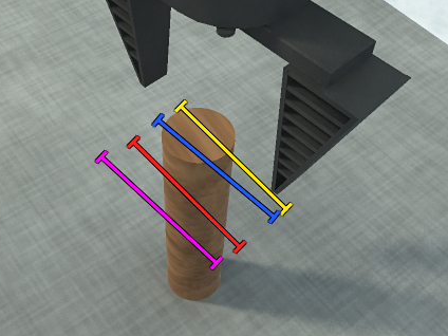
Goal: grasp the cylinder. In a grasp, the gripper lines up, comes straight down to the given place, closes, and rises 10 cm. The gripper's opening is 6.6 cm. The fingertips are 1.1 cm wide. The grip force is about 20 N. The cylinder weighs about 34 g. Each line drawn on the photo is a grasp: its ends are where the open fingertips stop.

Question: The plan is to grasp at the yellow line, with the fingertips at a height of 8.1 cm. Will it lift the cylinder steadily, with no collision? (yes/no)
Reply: no
